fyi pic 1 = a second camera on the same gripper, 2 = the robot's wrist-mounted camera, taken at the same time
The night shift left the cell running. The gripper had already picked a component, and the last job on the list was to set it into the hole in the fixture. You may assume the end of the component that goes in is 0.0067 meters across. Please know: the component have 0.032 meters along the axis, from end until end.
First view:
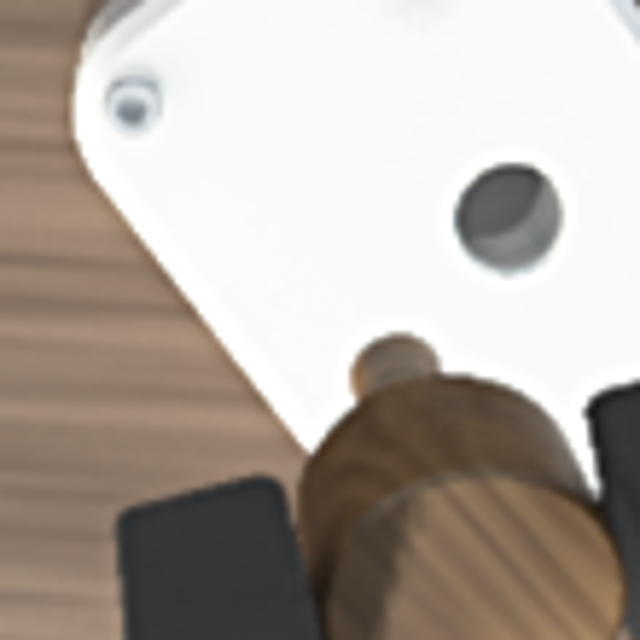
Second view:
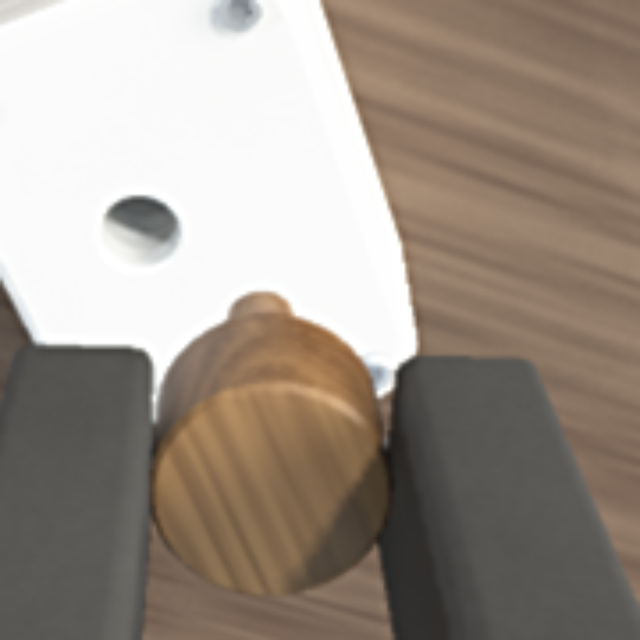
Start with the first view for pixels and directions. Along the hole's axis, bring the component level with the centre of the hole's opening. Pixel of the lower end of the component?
(366, 300)

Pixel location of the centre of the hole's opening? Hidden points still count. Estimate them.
(510, 217)

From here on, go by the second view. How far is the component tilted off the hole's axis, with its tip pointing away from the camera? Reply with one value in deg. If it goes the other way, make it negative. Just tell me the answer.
10

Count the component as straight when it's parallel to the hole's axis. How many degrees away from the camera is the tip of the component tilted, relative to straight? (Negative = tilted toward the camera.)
10°

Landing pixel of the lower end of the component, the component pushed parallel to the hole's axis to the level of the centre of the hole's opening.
(258, 208)

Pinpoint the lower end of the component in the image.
(260, 323)

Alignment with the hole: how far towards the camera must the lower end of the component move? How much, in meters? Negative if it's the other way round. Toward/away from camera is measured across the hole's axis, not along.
-0.0035

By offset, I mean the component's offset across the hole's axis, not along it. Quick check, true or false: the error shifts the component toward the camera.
True

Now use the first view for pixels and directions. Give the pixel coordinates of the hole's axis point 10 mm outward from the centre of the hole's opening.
(531, 245)

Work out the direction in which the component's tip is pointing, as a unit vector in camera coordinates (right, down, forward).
[0.00, -0.48, 0.88]

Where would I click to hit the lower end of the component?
(395, 375)

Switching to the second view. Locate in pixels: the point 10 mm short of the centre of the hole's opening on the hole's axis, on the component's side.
(134, 285)

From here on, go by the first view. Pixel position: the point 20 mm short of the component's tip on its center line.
(441, 512)

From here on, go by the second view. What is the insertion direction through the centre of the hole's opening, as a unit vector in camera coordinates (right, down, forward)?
[0.05, -0.64, 0.77]

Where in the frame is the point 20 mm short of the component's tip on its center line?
(266, 423)

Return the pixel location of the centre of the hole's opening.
(139, 234)

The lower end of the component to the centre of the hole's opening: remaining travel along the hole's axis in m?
0.0215 m

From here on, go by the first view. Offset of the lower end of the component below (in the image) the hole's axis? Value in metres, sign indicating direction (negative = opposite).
0.0066

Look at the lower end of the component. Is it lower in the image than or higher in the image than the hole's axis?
lower

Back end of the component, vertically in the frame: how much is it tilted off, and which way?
9°, down
